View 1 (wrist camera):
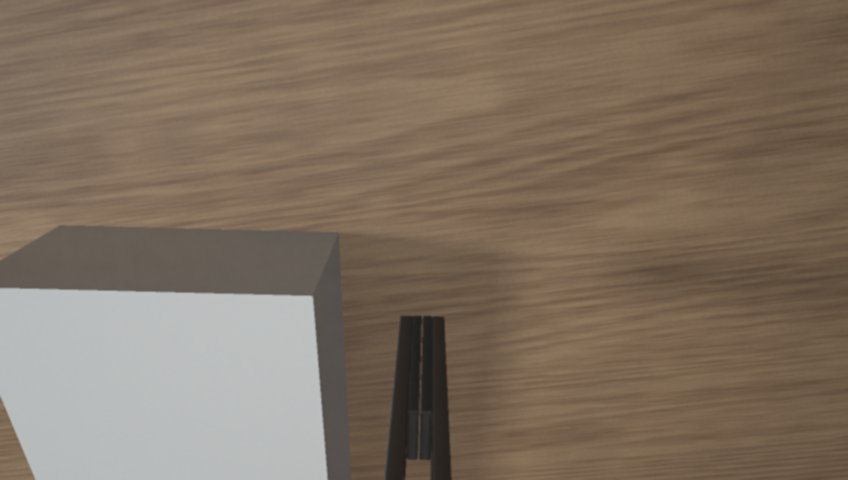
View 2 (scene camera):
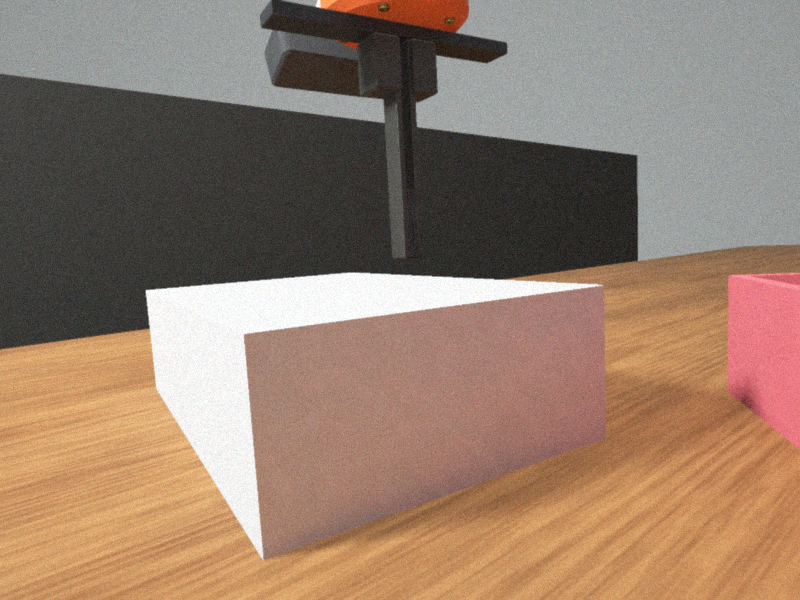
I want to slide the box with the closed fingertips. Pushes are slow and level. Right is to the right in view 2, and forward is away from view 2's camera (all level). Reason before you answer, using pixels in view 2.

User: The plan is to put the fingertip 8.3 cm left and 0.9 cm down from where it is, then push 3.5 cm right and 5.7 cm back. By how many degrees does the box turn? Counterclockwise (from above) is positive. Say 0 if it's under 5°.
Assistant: Center of mass: [328, 349]
Path: [237, 286] to [283, 294]
The line of the push goes through the center of mass.
That leaves almost no lever to turn it.
Answer: 0
